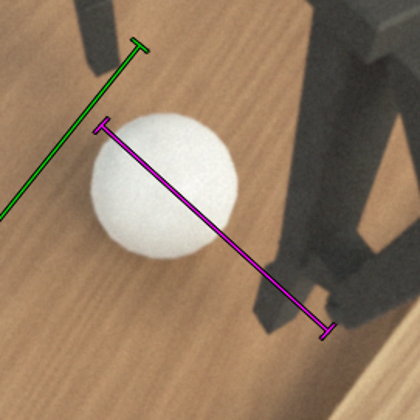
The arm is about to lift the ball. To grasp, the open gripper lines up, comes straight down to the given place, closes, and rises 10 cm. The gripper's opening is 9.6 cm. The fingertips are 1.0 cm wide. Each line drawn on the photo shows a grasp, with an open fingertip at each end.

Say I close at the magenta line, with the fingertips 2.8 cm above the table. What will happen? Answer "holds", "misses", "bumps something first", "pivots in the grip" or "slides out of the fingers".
holds
